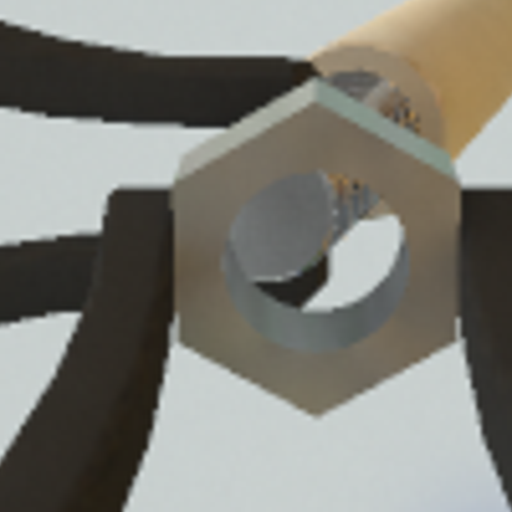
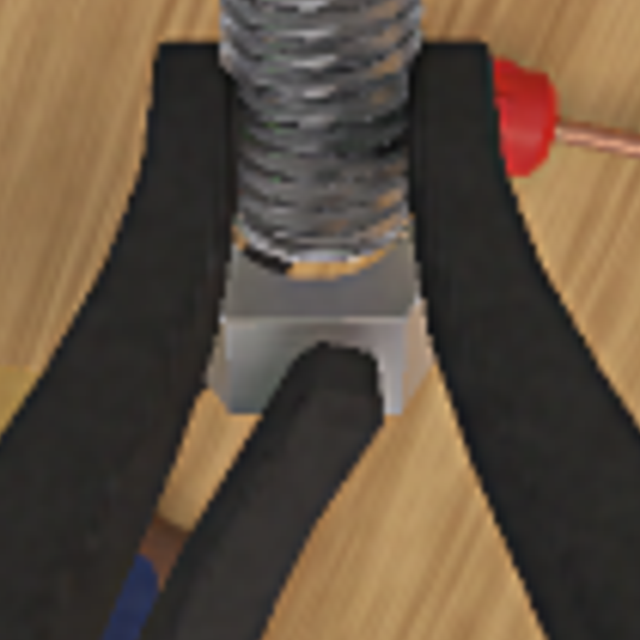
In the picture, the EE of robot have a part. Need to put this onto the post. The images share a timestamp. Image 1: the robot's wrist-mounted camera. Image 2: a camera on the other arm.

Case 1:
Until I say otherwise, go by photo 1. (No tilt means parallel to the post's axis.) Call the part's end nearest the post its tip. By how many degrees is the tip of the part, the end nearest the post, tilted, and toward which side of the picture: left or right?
14° to the left

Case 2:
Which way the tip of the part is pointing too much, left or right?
It points too much to the left.

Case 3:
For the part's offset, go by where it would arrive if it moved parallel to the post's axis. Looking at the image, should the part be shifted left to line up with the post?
Yes

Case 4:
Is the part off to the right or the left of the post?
It's off to the right.
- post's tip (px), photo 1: (260, 209)
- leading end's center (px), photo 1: (316, 227)
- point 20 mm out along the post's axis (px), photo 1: (199, 257)
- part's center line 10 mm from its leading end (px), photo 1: (316, 253)
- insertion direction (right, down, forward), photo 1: [0.25, -0.24, 0.94]
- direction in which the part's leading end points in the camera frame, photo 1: [0.00, -0.25, 0.97]
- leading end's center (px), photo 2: (313, 199)
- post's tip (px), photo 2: (321, 208)
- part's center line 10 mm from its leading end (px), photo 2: (313, 270)
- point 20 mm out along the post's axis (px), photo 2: (321, 392)
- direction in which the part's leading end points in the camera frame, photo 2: [0.01, -0.66, -0.75]
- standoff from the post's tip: 4.2 mm
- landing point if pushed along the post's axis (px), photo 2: (313, 159)
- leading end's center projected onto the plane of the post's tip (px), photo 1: (326, 218)

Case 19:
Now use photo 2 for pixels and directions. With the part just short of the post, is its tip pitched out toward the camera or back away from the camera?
Out toward the camera

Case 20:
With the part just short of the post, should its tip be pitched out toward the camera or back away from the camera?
Back away from the camera
